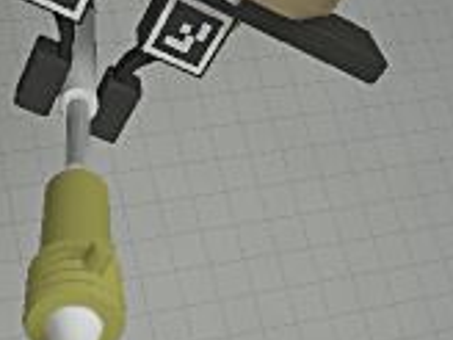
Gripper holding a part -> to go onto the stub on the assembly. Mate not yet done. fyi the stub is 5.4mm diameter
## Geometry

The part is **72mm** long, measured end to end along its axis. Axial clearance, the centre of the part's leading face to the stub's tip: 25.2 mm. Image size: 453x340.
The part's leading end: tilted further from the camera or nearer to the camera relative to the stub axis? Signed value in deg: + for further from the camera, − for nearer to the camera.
+6.2

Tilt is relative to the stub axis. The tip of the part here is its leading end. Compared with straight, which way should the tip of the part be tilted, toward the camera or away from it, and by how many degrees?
Toward the camera, 6.2°

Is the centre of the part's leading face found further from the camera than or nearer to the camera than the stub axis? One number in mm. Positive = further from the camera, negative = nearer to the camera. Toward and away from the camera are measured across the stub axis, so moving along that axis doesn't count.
-13.2

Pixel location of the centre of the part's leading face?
x=76, y=196

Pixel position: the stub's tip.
x=77, y=174

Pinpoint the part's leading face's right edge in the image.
x=109, y=196

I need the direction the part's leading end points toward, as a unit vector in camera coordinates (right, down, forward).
[-0.02, -0.61, 0.79]

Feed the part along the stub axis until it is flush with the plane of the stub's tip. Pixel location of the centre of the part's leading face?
x=78, y=118

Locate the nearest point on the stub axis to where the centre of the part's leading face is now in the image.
x=76, y=254
